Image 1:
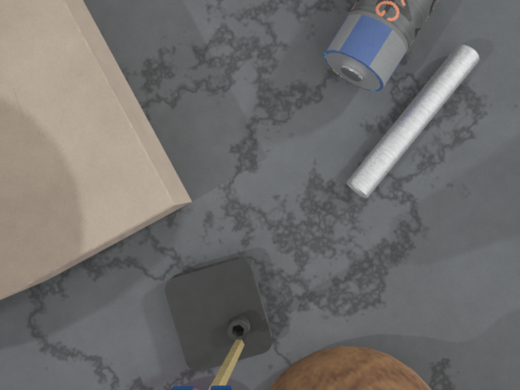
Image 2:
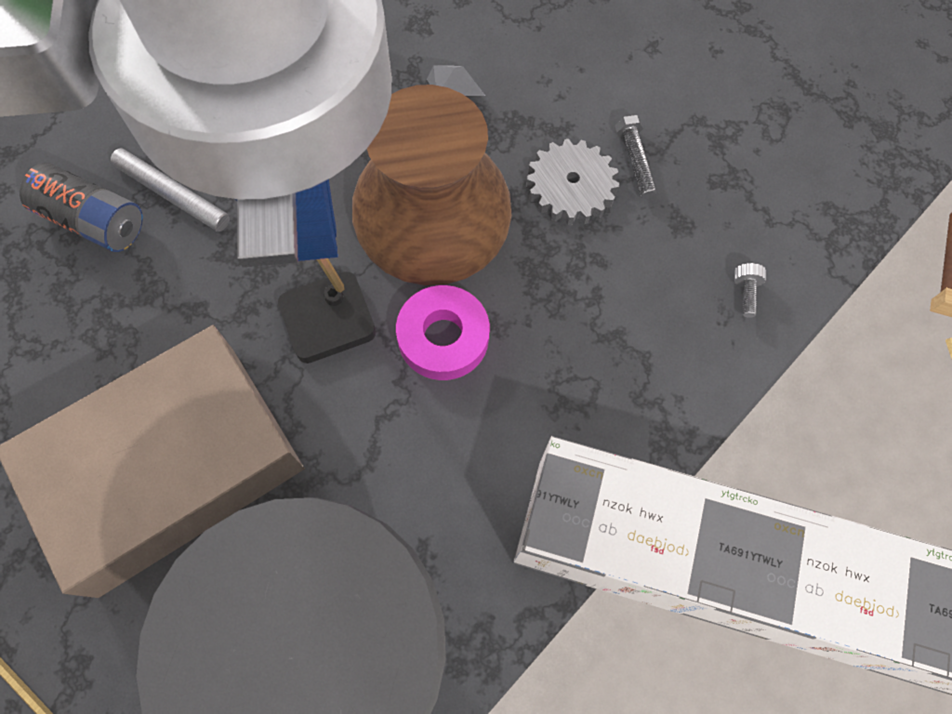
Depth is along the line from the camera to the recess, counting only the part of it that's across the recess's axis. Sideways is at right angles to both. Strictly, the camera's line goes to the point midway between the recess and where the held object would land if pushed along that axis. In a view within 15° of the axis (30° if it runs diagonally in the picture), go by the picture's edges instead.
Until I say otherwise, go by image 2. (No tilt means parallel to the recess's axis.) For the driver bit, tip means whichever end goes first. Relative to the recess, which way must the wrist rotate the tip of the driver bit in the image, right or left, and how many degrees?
Left, 5 degrees
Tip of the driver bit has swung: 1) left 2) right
2
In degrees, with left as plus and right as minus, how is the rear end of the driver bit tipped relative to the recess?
+5°
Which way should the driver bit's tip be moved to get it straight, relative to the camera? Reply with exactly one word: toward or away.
toward
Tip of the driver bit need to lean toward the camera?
Yes
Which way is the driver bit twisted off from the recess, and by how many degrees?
Clockwise, 15°
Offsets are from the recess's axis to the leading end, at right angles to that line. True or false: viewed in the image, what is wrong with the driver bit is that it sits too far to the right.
True
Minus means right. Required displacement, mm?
4 mm
